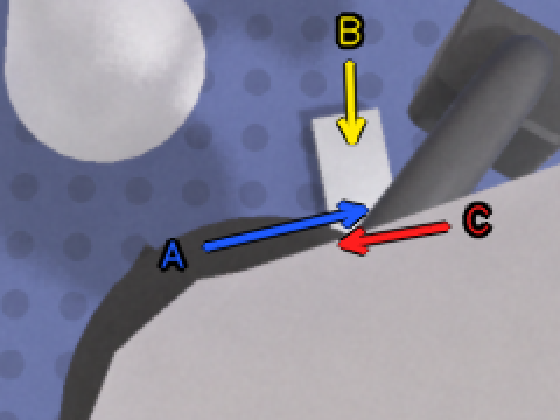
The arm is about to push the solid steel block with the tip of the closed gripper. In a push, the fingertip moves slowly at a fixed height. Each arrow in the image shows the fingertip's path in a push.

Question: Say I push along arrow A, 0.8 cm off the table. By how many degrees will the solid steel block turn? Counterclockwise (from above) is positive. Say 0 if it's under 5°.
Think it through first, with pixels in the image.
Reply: The push goes from [206, 247] to [362, 210].
In the image, it goes mostly right.
The center of mass is at [355, 178].
The push's line passes below the center of mass.
Pushing right, below the center of mass, turns it counterclockwise.
Answer: 49
